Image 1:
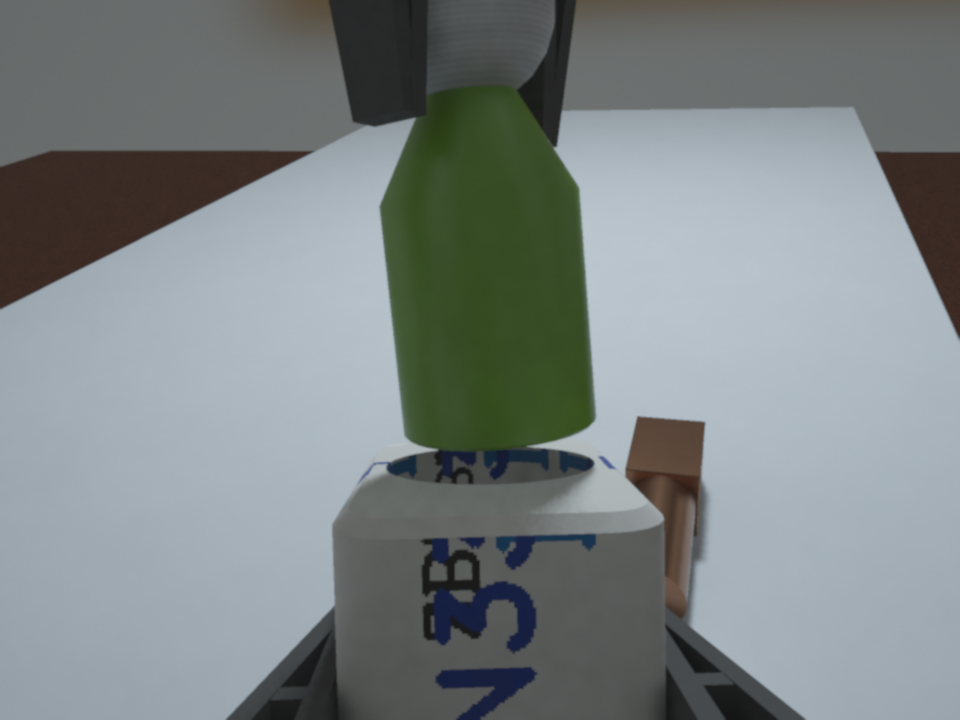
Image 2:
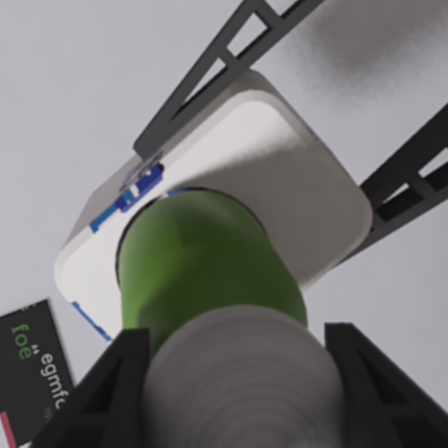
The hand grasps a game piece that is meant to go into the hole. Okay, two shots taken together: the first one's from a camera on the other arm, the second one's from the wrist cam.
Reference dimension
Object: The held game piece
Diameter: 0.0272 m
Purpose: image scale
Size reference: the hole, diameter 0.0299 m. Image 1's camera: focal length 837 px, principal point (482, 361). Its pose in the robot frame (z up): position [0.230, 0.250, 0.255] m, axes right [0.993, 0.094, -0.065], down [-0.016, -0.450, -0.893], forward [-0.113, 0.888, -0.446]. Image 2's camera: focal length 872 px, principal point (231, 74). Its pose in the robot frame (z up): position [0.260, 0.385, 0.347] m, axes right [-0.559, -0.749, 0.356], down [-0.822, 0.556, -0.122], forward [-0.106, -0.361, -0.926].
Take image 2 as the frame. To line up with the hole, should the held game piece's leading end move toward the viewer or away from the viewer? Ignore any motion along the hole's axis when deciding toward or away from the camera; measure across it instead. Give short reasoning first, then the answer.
Image 2: leading end at (194, 263), hole at (194, 264)
Image 1: leading end at (500, 426), hole at (490, 463)
Let g be the gap along the axis, d the offset away from image 2's camera, and s the offset to the right in image 2
s ≈ 0.0 mm
In image 2 it looks -0.2 mm out along the axis: 0.32 g + 0.95 d = -0.2
In image 1 it looks 5.1 mm out along the axis: 0.98 g + 0.12 d - 0.13 s = 5.1
Solving: g = 5.5 mm, d = -2.0 mm
=> away
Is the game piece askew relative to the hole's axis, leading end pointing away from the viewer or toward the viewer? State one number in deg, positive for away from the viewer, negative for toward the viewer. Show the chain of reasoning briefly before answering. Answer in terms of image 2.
Leading end at (194, 263)
50 mm back along its center line: (235, 388)
If it were straight, that would be at (190, 392)
The difference has a component of 3.7 px toward the viewer
At about 7.68 px/mm, that's 3.7 / 7.68 = 0.5 mm
Its tail end leans asin(0.5 / 50) = 1° that way, so its leading end points away from the viewer
=> 1
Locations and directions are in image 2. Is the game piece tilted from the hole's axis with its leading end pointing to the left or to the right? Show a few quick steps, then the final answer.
Leading end at (194, 263)
50 mm back along its center line: (235, 388)
If it were straight, that would be at (190, 392)
The difference has a component of 45.3 px to the right
At about 8.03 px/mm, that's 45.3 / 8.03 = 5.6 mm
Its tail end leans asin(5.6 / 50) = 6° that way, so its leading end points to the left
=> left
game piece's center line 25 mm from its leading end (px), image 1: (483, 248)
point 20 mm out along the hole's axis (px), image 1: (486, 323)
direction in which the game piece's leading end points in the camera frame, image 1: [0.09, 0.98, 0.15]
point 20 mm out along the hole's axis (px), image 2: (193, 303)
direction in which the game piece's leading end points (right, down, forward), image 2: [-0.14, -0.10, 0.98]
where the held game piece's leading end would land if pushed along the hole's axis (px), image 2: (194, 254)
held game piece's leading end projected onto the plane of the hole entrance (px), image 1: (500, 464)
